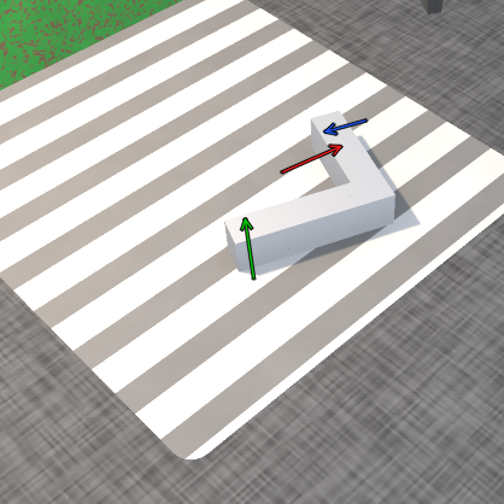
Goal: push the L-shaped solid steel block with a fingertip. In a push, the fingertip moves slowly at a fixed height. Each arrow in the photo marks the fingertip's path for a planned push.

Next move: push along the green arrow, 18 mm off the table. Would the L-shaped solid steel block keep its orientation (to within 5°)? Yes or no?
No
